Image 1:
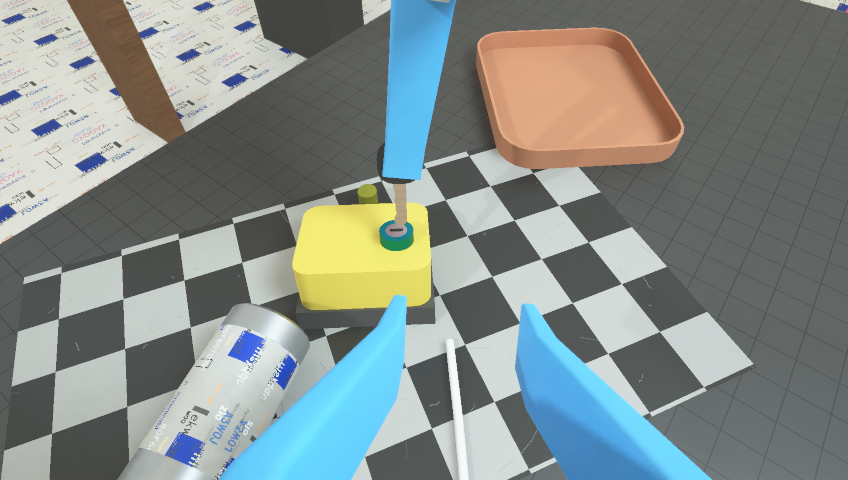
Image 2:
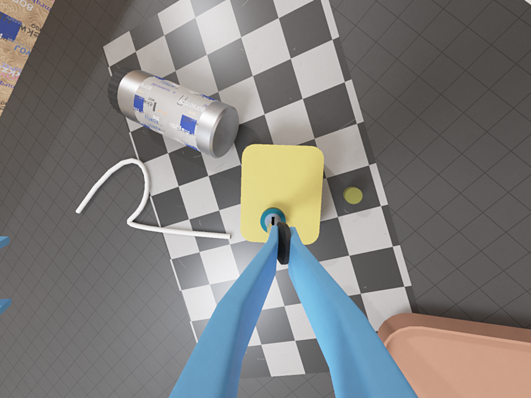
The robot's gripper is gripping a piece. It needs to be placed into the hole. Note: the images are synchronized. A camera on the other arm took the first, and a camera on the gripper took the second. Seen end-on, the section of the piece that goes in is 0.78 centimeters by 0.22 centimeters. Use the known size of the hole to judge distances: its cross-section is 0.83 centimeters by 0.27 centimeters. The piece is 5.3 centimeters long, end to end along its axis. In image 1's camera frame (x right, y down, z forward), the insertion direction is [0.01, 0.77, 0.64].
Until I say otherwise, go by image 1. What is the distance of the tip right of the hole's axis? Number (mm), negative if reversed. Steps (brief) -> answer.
Tip at (400,225), hole at (396,230)
Gap along the axis ≈ 6.6 mm
Pushed straight in, it lands at (401,233)
Its miss has a component of 4.8 px right
Scale that way ≈ 1.59 px/mm
Offset = 4.8 / 1.59 = 3.0 mm
Answer: 3.0
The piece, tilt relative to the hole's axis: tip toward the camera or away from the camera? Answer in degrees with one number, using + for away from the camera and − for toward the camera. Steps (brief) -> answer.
Tip at (400,225)
20 mm back along its center line: (399,194)
If it were straight, that would be at (399,198)
The difference has a component of 4.9 px away from the camera
At about 0.96 px/mm, that's 4.9 / 0.96 = 5.1 mm
Its rear end leans asin(5.1 / 20) = 15° that way, so its tip points toward the camera
Answer: -15
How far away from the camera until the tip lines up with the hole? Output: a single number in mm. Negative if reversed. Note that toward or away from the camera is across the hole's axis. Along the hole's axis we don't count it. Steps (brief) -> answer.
Image 1: tip at (400,225), hole at (396,230)
Image 2: tip at (268,226), hole at (272,221)
Let g be the gap along the axis, d the offset away from image 1's camera, and s the offset to the right in image 1
s ≈ 3.0 mm
In image 1 it looks 2.8 mm out along the axis: 0.78 g + 0.63 d = 2.8
In image 2 it looks -3.5 mm across the axis (right is positive): 1.0 d + 0.05 s = -3.5
Solving: g = 6.5 mm, d = -3.6 mm
Answer: 3.6
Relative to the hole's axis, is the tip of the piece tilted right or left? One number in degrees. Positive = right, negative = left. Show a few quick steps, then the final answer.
Tip at (400,225)
20 mm back along its center line: (399,194)
If it were straight, that would be at (399,198)
The difference has a component of 0.7 px right
At about 1.67 px/mm, that's 0.7 / 1.67 = 0.4 mm
Its rear end leans asin(0.4 / 20) = 1° that way, so its tip points left
Answer: -1
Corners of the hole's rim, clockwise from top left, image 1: (389,229), (402,228), (402,231), (389,231)
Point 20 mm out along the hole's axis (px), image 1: (394,204)
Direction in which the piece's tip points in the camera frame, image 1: [0.01, 0.91, 0.43]
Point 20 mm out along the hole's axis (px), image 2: (272,227)
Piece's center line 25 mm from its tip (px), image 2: (276,235)
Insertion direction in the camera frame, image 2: [0.05, -0.11, 0.99]
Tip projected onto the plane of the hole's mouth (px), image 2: (268,224)
